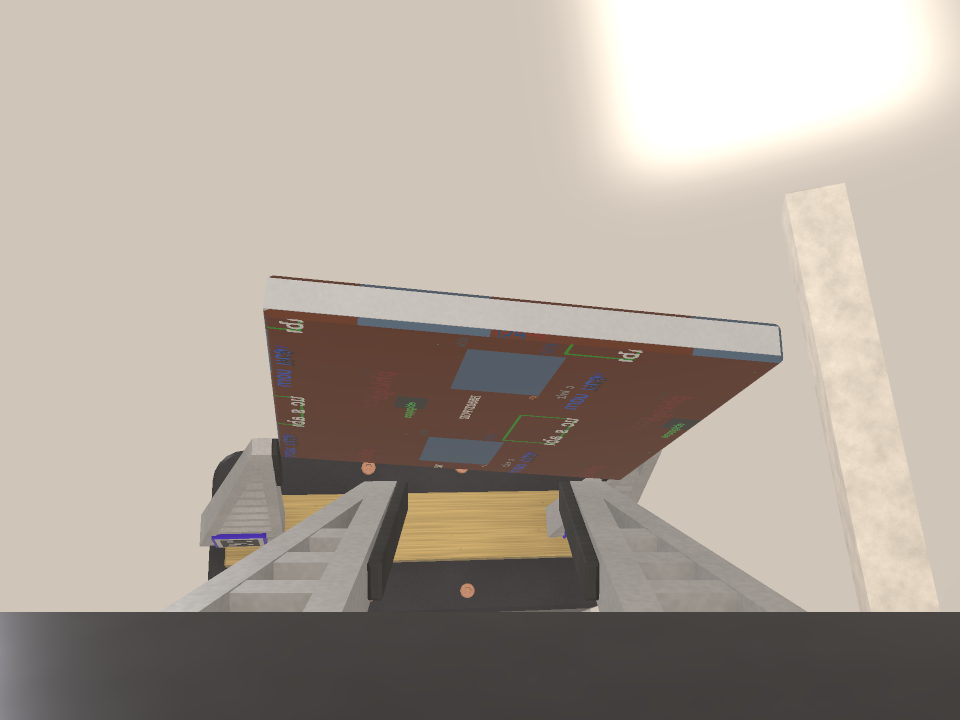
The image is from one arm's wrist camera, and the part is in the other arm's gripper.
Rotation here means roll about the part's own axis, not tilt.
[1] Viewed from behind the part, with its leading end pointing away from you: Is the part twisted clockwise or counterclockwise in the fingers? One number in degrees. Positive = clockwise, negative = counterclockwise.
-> -5
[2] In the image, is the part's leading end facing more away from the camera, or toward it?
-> toward
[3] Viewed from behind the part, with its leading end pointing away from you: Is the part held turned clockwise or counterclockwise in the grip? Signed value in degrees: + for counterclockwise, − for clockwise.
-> +5
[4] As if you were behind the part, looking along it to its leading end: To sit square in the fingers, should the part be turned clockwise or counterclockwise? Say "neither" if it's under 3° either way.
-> clockwise
